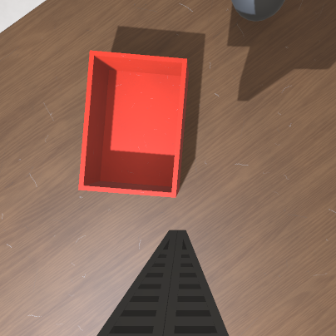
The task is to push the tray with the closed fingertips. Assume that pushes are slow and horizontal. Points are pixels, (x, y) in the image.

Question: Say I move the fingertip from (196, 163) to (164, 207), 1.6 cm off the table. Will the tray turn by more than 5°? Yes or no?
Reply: Yes
